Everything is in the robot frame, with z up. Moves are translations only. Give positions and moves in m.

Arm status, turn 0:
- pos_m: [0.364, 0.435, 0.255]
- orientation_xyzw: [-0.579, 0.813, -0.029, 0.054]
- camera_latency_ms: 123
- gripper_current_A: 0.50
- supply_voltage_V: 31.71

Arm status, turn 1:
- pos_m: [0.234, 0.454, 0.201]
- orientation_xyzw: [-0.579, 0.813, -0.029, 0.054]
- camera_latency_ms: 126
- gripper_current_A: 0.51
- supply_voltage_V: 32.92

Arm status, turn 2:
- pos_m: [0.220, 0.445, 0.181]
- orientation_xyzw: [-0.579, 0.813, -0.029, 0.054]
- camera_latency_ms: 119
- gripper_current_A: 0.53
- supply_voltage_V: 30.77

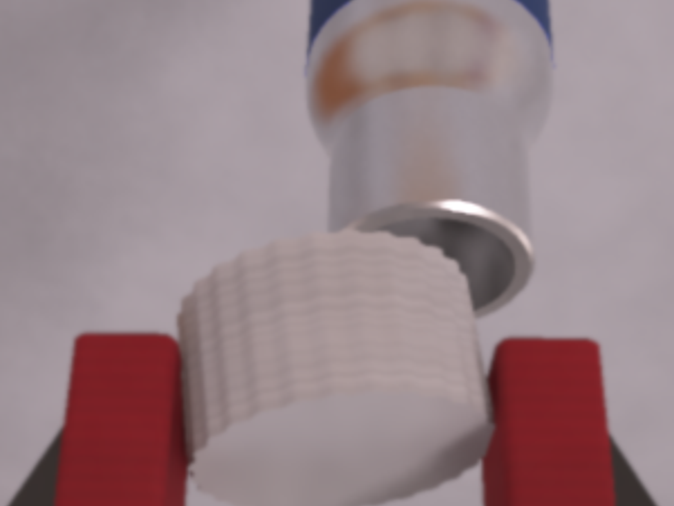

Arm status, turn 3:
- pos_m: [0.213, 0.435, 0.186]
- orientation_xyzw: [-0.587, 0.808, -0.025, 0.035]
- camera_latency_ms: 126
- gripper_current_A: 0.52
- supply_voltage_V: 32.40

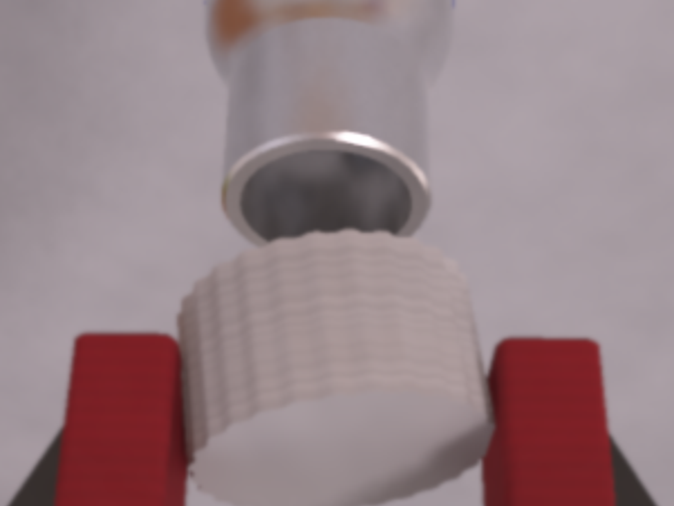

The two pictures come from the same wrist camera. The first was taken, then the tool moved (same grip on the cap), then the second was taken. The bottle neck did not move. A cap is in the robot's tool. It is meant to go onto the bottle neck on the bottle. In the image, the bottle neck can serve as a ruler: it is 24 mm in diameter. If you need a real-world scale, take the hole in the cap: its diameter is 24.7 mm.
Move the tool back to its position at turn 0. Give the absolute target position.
[0.364, 0.435, 0.255]
